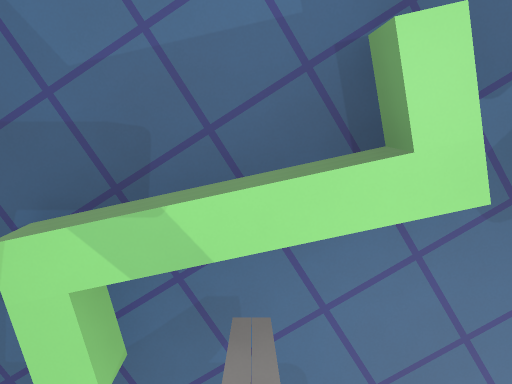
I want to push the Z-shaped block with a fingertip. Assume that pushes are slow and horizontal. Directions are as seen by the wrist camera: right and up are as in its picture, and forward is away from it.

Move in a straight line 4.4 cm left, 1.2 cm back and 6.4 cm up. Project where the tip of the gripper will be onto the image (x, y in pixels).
(85, 105)

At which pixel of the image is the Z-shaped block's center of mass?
(237, 214)

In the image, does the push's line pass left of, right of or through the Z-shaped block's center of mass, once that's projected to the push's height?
Left of it

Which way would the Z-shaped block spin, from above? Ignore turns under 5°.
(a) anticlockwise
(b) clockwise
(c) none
b
